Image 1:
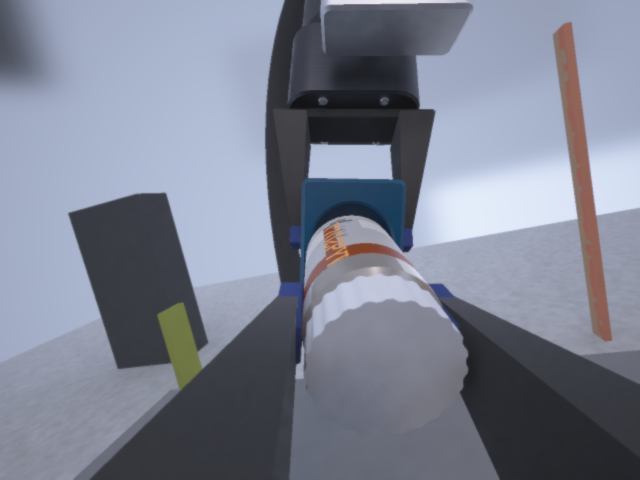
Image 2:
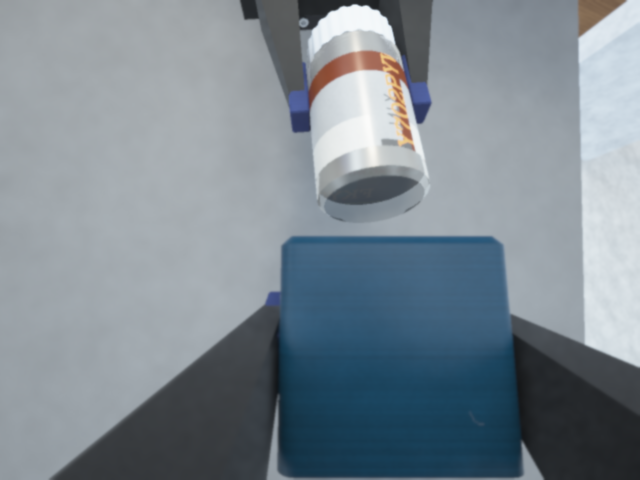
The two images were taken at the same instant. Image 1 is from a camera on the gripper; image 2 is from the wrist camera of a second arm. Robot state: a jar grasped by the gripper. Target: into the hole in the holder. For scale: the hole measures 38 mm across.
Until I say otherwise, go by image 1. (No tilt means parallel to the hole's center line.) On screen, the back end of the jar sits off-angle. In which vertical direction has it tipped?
Down
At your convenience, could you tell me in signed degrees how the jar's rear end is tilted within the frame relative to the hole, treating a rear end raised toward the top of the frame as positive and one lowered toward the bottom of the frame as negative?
-12°
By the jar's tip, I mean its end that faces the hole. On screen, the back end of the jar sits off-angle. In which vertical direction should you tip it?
Up
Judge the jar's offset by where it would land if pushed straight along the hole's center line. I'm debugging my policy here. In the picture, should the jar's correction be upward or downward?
Upward
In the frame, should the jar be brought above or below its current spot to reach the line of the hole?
Above
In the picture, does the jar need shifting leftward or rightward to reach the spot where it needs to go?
It needs shifting rightward.
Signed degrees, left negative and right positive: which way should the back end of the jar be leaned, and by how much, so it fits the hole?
-4°
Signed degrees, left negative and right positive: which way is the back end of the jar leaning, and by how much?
+4°
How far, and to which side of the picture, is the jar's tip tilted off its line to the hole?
4° to the left
